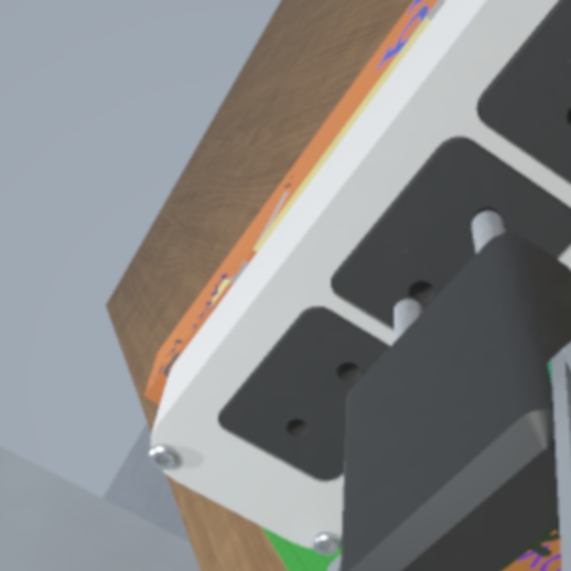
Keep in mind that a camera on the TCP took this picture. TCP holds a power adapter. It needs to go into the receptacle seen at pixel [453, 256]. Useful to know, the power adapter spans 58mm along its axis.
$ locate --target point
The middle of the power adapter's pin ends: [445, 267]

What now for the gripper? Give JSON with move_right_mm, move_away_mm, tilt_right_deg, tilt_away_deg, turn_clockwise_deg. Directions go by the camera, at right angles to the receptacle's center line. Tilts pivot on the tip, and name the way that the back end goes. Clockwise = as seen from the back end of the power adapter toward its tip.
{"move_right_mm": 1.3, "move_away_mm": 15.6, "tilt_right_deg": 0, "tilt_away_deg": -1, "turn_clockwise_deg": 0}
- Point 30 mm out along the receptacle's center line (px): [462, 350]
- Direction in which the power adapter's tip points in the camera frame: [0.10, -0.62, 0.78]
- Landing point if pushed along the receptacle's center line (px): [438, 181]
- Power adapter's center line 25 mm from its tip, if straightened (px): [454, 363]
